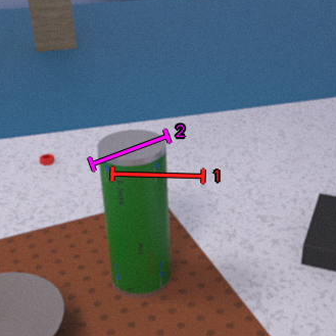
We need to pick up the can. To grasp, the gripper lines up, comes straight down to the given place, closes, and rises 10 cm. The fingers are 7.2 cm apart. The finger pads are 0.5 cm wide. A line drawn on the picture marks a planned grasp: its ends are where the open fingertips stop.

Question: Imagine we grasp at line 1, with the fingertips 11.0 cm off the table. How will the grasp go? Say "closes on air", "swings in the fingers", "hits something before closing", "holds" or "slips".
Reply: hits something before closing
